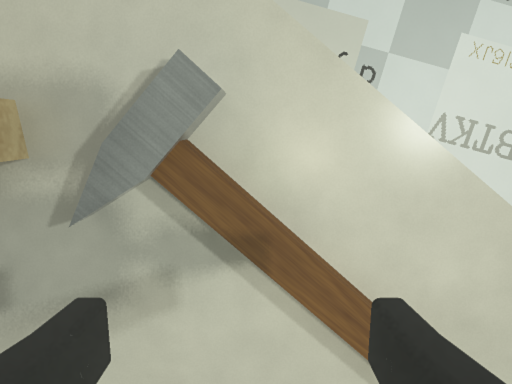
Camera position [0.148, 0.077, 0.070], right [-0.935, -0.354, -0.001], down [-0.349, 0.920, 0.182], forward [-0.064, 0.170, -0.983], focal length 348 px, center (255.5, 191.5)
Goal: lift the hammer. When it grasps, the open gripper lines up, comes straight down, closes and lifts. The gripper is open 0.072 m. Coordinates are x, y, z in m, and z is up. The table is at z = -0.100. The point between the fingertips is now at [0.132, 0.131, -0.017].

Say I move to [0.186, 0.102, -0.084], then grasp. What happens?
It's held firmly, and lifts cleanly.
